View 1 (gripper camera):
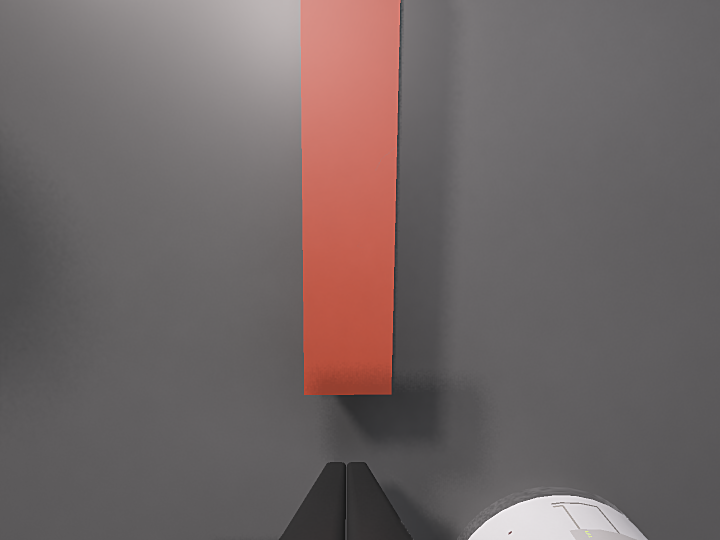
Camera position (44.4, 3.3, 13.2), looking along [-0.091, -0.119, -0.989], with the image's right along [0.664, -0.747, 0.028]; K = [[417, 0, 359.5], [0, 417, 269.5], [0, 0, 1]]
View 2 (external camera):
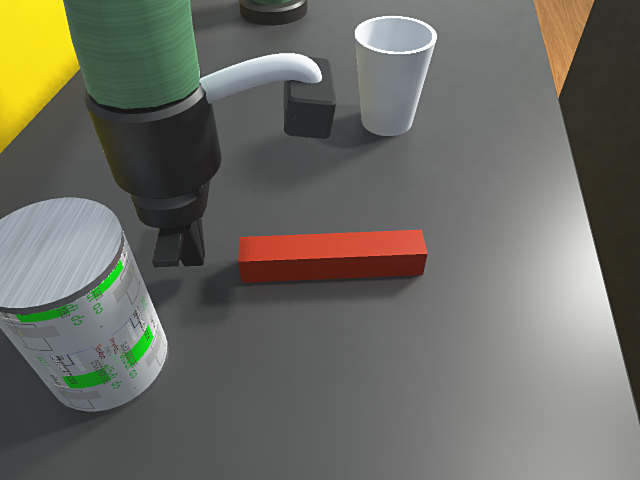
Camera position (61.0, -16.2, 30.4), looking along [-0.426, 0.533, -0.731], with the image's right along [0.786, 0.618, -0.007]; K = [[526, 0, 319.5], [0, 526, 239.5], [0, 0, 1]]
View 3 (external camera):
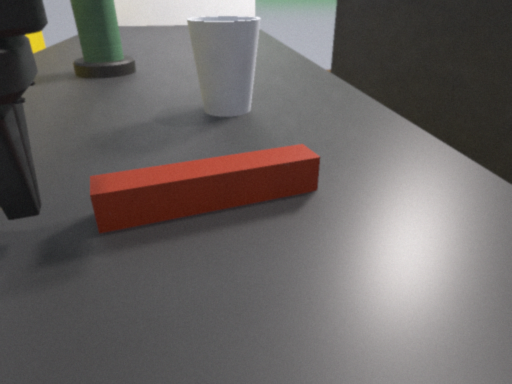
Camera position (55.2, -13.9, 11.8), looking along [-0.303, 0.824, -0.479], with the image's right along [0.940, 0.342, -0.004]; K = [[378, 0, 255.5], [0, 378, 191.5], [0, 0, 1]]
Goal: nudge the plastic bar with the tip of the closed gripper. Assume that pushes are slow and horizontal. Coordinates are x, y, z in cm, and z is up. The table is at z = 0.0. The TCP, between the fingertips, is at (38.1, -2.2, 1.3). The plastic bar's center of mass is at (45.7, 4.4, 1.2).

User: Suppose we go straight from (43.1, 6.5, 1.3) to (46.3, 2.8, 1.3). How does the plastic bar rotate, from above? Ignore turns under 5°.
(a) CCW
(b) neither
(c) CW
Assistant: a
